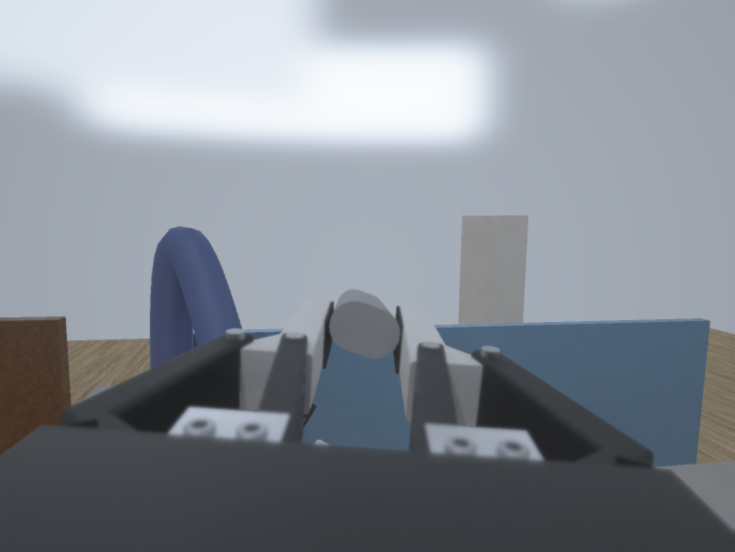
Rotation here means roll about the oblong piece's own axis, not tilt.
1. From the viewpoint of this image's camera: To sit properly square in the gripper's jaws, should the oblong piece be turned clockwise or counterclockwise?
Counterclockwise
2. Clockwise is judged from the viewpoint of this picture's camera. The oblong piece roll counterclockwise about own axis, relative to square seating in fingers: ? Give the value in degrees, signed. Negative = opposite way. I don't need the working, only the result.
-16
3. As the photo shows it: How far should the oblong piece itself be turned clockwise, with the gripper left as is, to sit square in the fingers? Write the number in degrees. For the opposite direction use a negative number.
-16
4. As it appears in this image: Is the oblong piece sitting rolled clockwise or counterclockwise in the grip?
Clockwise
